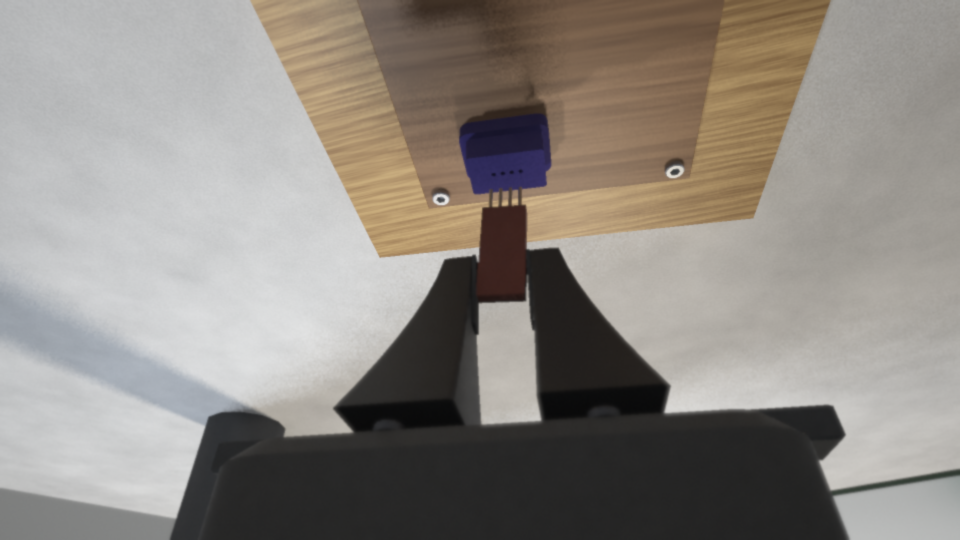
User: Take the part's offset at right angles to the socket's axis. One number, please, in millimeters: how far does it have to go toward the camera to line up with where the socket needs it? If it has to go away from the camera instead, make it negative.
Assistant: -4.6 mm

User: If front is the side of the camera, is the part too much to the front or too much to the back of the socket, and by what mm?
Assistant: Too much to the front, 4.6 mm.

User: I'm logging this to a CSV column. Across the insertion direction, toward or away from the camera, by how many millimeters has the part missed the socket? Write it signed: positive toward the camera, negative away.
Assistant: 4.6

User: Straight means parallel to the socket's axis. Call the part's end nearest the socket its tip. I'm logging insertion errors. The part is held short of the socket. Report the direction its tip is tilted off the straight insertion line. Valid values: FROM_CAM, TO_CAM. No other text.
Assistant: TO_CAM

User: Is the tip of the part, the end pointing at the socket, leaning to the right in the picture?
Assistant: Yes

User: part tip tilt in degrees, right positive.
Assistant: 3
